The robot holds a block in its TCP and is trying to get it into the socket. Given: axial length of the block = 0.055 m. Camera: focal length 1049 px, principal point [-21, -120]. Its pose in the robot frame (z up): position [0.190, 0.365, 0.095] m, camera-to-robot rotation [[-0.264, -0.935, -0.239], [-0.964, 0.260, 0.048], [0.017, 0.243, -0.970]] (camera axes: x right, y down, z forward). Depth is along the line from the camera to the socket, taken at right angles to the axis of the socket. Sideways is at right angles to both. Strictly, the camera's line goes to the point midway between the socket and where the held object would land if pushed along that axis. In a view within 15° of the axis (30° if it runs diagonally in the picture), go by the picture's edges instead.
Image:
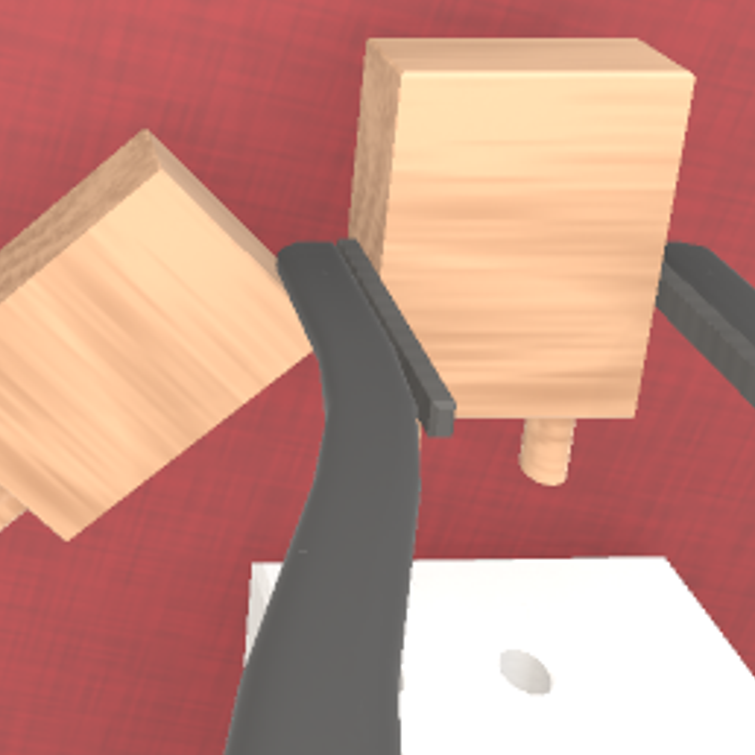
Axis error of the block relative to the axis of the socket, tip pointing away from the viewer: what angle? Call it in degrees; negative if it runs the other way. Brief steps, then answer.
If it were straight, the block would be seen about 50° from end-on
It's seen about 50° from end-on
Its back end leans 50 - 50 = 0°
Answer: 0

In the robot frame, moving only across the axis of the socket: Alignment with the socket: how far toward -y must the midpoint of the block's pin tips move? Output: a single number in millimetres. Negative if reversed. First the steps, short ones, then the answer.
Move to the right ≈ 1.1 mm, along [-0.23, -0.83, 0.51]
Move away from the viewer ≈ -6.4 mm, along [-0.13, -0.49, -0.86]
y: 1.1 × -0.83 + -6.4 × -0.49 = 2.2 mm
Answer: -2.2

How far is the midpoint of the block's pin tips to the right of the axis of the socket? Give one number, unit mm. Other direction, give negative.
-1.1

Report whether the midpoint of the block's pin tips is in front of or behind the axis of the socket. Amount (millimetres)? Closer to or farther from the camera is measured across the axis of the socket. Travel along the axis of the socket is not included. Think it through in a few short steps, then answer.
Tip at [467, 472], socket at [451, 670]
Gap along the axis ≈ 23.2 mm
Pushed straight in, it lands at [447, 623]
Its miss has a component of 42.9 px away from the viewer
Scale that way ≈ 6.68 px/mm
Offset = 42.9 / 6.68 = 6.4 mm
Answer: behind, 6.4 mm

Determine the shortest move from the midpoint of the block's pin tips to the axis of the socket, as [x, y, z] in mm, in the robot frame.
[0.6, 2.2, 6.1]

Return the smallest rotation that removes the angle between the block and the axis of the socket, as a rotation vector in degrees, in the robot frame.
[0, 0, 0]

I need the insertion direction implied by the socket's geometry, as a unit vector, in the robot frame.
[-0.96, 0.26, 0.00]

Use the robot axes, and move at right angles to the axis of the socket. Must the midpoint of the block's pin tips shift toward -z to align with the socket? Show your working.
Move to the right ≈ 1.1 mm, along [-0.23, -0.83, 0.51]
Move away from the viewer ≈ -6.4 mm, along [-0.13, -0.49, -0.86]
z: 1.1 × 0.51 + -6.4 × -0.86 = 6.1 mm
Answer: no
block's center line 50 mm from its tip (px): [518, 98]
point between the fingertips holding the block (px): [485, 251]
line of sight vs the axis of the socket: 43°
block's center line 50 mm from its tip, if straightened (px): [518, 98]
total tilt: 0°
